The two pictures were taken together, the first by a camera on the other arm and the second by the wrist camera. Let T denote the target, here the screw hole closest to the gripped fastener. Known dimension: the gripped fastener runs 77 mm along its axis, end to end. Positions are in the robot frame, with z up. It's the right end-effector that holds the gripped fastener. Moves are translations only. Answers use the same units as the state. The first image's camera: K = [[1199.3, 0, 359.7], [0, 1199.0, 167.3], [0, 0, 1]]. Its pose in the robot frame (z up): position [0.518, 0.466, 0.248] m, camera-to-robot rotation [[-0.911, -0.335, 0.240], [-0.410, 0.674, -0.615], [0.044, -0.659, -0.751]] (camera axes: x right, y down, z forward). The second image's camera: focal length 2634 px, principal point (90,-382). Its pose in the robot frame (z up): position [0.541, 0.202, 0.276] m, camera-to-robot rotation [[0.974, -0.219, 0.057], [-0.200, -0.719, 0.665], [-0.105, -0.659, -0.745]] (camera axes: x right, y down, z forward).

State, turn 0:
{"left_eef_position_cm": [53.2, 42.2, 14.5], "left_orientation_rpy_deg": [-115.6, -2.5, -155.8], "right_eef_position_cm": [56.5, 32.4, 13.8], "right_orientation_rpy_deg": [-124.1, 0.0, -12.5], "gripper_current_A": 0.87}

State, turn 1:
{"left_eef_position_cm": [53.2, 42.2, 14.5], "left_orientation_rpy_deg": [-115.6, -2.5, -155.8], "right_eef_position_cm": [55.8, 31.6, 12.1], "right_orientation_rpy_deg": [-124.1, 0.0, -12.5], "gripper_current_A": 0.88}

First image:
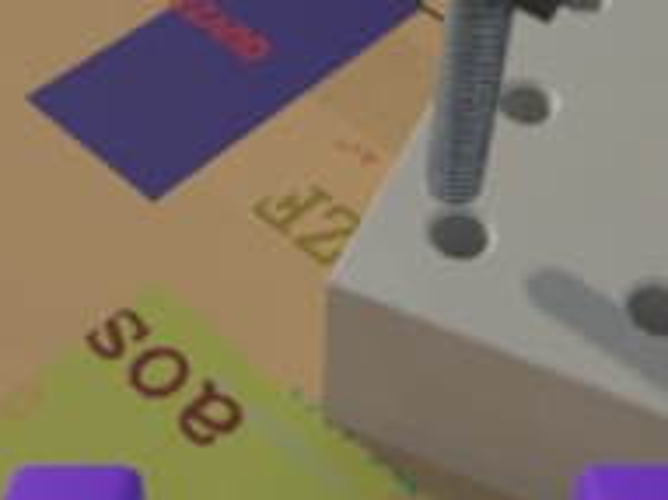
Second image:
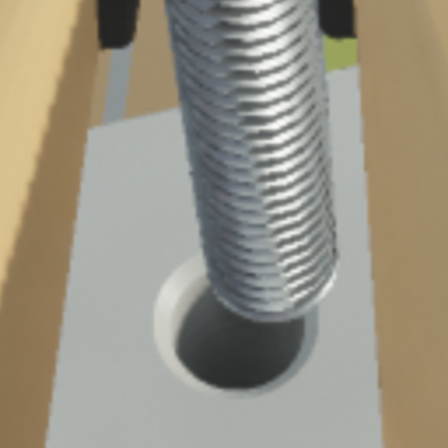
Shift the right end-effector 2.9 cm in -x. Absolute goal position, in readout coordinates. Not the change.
[52.9, 31.6, 12.1]

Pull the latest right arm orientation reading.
[-124.1, 0.0, -12.5]

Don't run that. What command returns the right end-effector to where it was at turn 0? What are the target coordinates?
[56.5, 32.4, 13.8]
